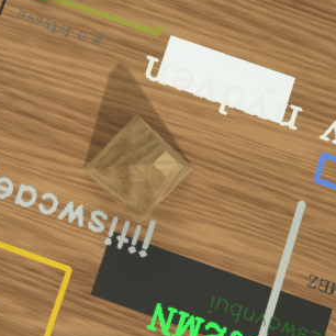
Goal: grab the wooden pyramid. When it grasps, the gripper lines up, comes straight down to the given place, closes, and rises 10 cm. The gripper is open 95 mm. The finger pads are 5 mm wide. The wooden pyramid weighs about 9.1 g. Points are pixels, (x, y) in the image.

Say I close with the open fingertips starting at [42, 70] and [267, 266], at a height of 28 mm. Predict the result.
It's held firmly, and lifts cleanly.
